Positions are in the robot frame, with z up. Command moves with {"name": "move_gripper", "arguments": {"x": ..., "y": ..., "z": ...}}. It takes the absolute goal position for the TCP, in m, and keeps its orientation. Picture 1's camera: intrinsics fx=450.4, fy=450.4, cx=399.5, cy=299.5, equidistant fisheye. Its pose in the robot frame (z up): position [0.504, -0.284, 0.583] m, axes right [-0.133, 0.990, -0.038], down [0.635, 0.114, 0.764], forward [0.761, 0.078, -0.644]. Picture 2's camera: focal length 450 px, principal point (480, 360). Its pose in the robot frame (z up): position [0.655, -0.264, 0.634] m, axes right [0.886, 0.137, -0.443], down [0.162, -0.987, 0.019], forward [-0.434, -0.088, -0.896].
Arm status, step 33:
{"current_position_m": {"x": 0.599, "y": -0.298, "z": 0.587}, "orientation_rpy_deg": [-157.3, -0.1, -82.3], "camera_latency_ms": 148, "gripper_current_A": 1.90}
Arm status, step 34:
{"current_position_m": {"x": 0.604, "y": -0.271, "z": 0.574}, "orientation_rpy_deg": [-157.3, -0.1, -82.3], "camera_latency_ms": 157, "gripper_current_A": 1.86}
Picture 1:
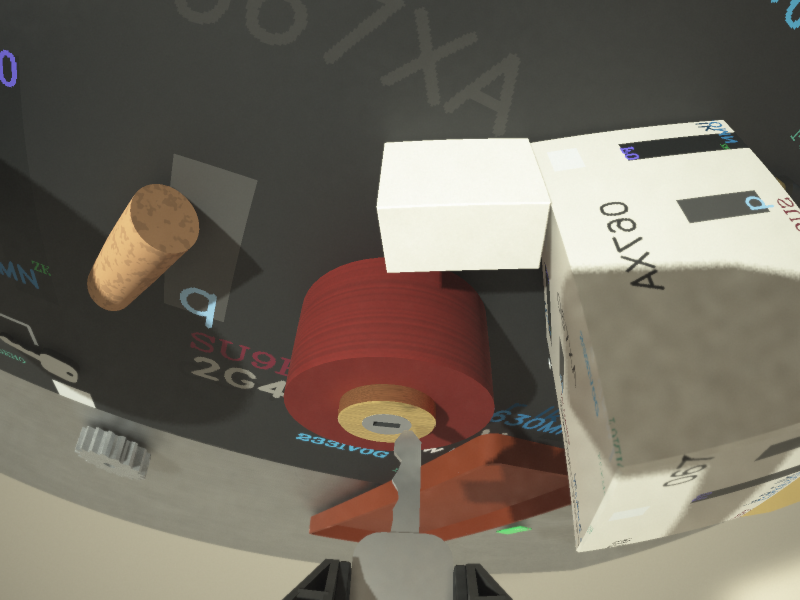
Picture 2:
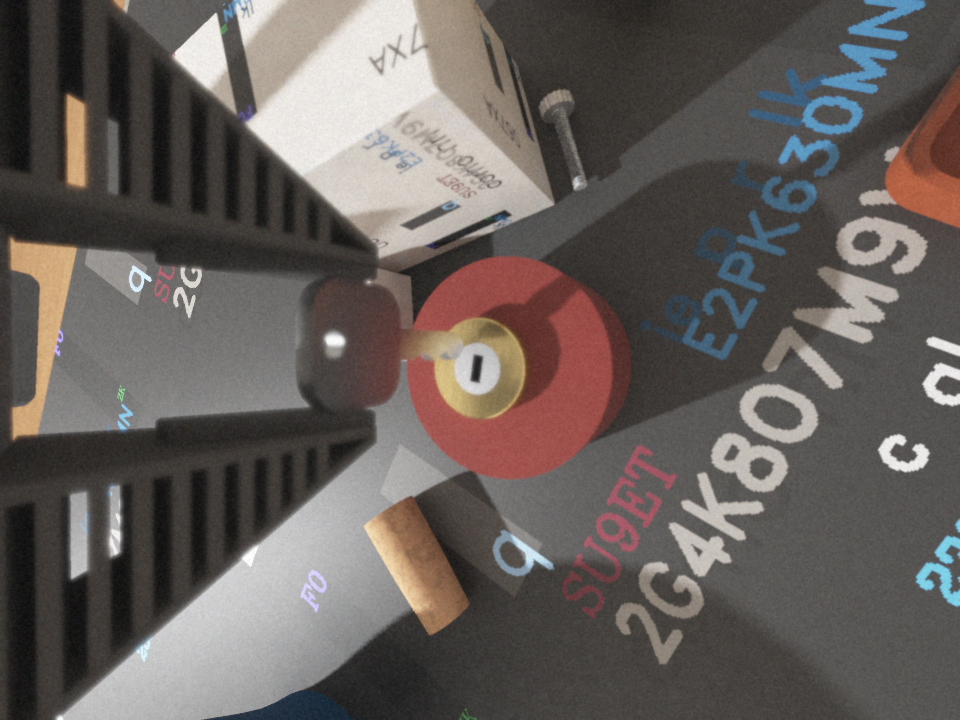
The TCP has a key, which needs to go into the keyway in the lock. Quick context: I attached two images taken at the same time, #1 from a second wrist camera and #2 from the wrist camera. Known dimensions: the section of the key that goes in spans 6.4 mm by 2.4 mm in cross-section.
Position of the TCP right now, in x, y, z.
{"x": 0.604, "y": -0.271, "z": 0.574}

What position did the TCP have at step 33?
{"x": 0.599, "y": -0.298, "z": 0.587}
